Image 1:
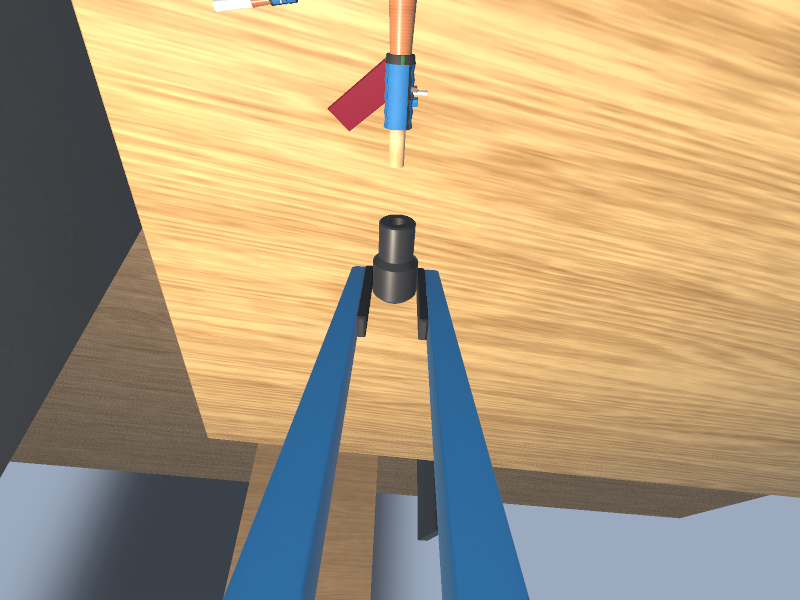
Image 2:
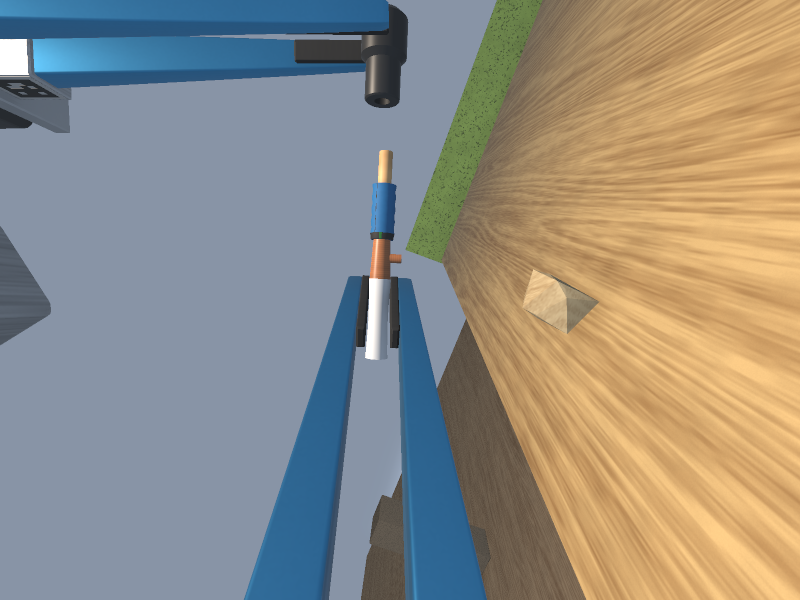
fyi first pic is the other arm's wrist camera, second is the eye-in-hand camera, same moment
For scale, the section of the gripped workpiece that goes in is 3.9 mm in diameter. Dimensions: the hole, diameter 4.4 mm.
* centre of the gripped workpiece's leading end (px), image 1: (396, 165)
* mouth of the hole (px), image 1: (397, 221)
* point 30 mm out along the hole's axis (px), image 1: (403, 100)
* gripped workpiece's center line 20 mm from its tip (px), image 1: (399, 77)
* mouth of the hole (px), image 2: (382, 101)
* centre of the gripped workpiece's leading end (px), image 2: (386, 151)
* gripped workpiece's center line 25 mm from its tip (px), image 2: (381, 240)
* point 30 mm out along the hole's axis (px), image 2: (377, 208)
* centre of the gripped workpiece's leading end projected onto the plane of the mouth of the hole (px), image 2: (388, 100)
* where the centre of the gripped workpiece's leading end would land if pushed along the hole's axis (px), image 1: (394, 218)
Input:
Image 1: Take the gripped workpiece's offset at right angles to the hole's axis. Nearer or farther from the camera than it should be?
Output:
farther
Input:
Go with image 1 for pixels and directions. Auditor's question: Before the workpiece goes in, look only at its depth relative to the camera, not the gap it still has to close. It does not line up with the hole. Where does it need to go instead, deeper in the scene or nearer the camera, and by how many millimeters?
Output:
Nearer the camera, 1.7 mm
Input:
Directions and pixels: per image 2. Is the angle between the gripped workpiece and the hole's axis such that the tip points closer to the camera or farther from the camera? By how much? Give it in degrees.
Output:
0°
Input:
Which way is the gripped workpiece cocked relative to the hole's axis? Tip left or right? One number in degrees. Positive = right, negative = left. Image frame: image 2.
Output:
1
